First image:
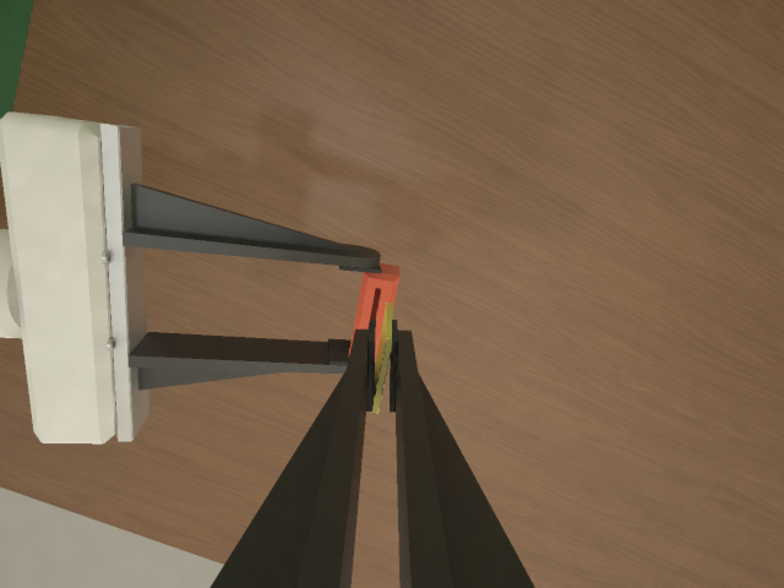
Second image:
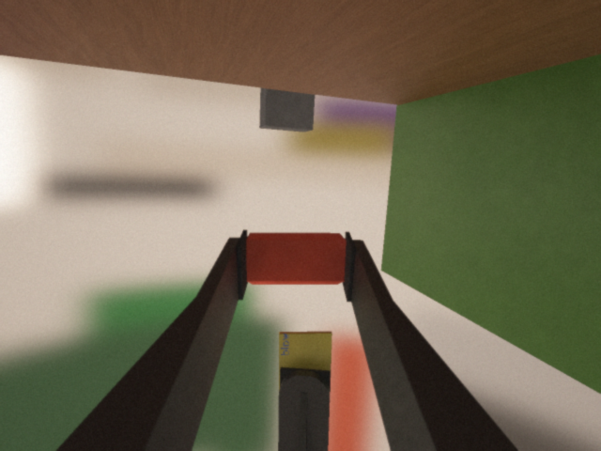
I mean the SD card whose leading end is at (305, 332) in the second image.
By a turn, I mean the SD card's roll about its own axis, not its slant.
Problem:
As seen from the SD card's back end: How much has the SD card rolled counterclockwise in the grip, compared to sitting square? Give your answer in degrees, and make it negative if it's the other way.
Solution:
-9
